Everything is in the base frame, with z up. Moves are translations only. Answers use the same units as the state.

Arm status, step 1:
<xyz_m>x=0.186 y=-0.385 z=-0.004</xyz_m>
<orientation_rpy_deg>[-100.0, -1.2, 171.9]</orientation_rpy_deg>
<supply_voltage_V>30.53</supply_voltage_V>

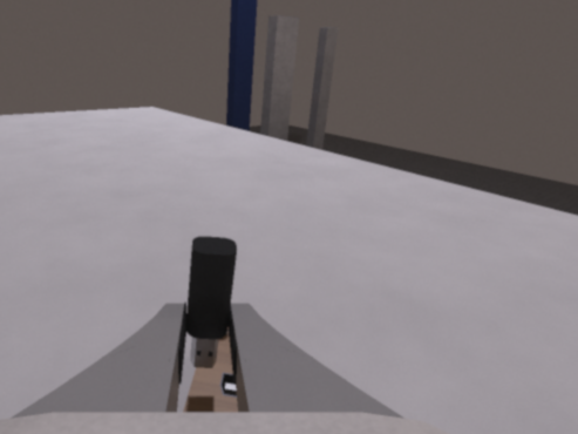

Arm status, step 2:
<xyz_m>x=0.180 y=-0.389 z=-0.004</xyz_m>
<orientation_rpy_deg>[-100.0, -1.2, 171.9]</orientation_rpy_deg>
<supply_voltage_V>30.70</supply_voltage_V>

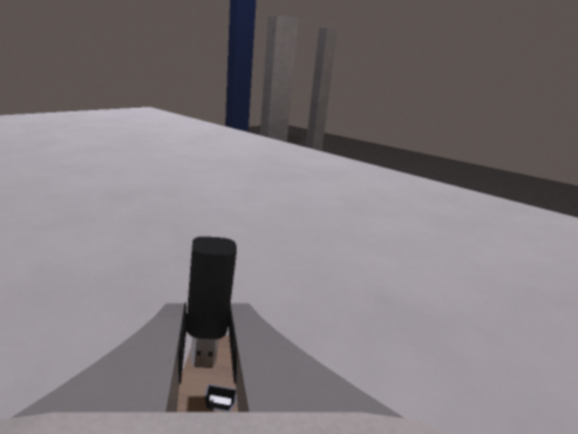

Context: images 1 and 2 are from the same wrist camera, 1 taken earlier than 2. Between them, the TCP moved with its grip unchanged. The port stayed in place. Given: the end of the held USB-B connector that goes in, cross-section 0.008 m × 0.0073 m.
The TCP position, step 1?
x=0.186 y=-0.385 z=-0.004
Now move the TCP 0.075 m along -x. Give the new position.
x=0.105 y=-0.389 z=-0.004
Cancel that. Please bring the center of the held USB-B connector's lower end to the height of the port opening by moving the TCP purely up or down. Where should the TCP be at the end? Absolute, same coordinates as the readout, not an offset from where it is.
x=0.180 y=-0.389 z=-0.014
